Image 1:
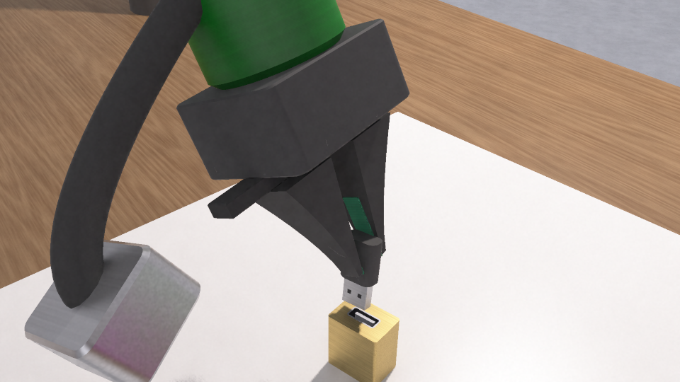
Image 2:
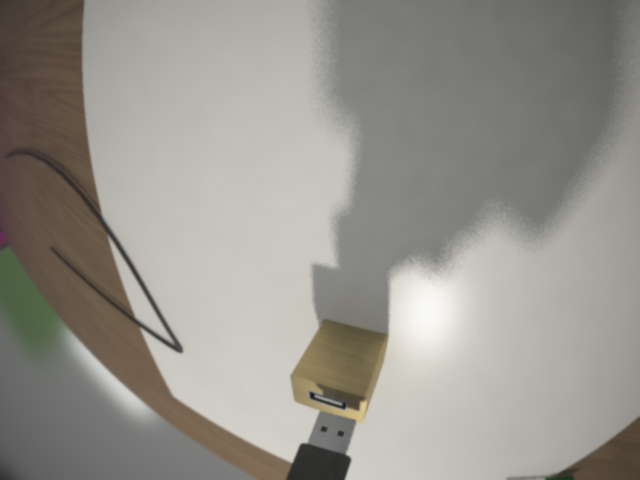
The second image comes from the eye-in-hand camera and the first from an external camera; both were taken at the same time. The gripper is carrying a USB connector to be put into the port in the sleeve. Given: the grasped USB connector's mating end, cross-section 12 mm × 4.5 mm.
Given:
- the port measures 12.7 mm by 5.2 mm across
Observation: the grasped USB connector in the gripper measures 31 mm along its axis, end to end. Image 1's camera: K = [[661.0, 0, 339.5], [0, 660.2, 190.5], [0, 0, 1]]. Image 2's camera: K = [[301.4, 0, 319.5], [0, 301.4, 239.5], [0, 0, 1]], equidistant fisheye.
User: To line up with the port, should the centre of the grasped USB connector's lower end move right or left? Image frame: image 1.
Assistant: right

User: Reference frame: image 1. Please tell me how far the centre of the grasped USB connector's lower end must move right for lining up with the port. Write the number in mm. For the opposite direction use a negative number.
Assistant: 3.5

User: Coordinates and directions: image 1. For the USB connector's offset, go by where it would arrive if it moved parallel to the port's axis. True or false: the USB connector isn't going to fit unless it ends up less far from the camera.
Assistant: True

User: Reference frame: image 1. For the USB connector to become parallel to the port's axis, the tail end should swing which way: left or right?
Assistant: left

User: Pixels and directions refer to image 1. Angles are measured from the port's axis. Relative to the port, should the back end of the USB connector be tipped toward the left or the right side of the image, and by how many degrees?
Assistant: Toward the left side, 4 degrees

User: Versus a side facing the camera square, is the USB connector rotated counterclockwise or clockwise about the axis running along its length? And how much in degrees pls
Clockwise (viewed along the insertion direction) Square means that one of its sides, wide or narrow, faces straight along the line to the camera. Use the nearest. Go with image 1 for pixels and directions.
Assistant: clockwise, 32°

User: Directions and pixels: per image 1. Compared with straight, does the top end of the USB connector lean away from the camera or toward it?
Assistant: away
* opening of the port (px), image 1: [363, 317]
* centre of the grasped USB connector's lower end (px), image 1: [356, 303]
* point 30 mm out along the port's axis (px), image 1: [366, 261]
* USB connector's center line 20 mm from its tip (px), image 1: [360, 261]
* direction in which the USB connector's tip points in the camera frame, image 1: [-0.09, 0.92, 0.38]
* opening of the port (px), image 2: [327, 400]
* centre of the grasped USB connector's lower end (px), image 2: [338, 417]
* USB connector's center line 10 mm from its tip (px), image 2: [328, 445]
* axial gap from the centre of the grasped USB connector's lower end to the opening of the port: 3.9 mm
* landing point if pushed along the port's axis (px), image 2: [342, 407]
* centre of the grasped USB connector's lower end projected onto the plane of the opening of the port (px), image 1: [355, 310]

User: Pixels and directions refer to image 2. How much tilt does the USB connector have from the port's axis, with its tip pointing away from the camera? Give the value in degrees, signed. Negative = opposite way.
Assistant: -10
